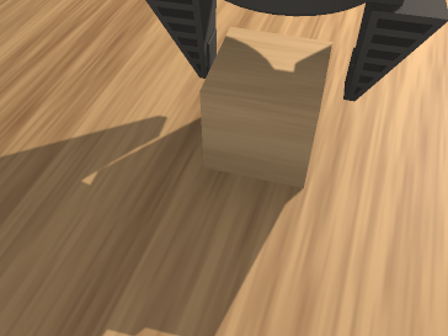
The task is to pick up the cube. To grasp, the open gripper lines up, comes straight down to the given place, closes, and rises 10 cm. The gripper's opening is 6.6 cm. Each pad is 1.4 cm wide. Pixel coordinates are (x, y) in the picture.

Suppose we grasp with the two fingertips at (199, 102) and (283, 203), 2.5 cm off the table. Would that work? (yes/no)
no
